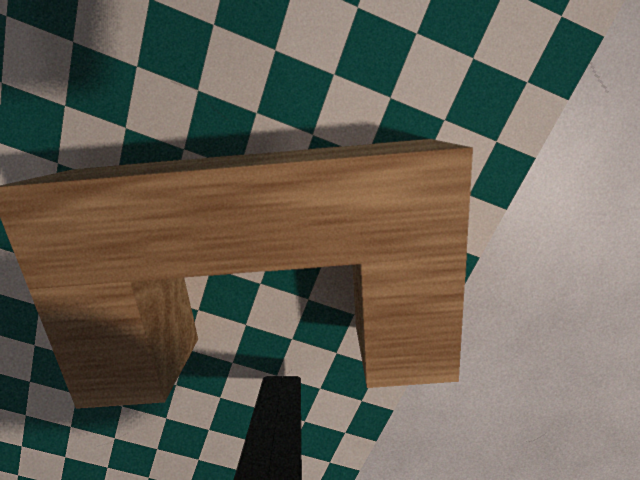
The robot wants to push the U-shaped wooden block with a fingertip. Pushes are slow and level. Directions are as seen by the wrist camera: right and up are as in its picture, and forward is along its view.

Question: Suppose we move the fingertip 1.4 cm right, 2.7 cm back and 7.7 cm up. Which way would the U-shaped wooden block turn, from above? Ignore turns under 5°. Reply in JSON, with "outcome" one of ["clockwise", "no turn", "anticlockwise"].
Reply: {"outcome": "anticlockwise"}

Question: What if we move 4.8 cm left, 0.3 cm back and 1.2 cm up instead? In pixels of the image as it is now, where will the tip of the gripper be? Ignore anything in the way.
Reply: [125, 349]
